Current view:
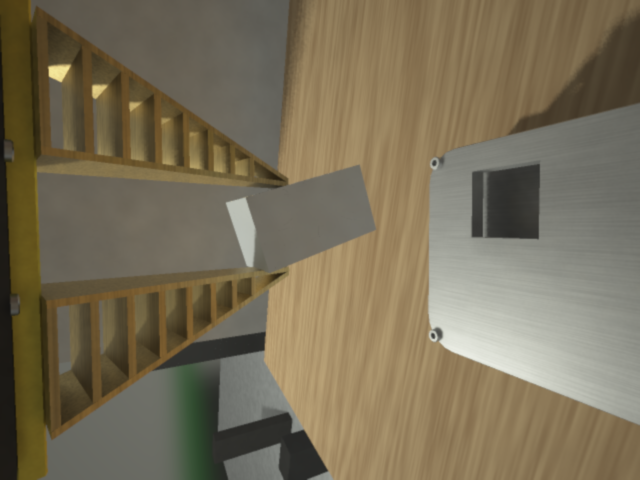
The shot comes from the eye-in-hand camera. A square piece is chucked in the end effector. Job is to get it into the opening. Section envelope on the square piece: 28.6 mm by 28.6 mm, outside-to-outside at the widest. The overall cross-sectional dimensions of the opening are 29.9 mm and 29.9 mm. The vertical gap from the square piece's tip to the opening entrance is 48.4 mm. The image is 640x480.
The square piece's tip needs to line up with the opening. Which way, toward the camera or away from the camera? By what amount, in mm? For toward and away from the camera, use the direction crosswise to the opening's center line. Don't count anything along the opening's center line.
Toward, 43 mm
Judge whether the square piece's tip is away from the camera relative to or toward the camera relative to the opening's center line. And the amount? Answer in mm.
Away, 43 mm
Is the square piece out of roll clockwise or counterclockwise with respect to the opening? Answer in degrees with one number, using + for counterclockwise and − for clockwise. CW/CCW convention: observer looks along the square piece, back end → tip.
0
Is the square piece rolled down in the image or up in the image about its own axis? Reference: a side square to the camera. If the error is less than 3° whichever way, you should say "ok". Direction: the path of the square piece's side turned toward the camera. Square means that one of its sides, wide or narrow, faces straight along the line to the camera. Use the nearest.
Down
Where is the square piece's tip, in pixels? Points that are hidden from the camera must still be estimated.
(349, 200)
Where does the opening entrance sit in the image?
(502, 202)
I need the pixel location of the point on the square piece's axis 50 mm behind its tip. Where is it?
(248, 234)
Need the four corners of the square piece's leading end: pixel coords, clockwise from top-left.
(325, 173), (359, 164), (376, 229), (341, 229)
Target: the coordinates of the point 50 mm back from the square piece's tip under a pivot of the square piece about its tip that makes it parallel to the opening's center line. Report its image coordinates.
(242, 196)
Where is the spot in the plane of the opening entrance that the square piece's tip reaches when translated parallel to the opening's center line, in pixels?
(427, 203)
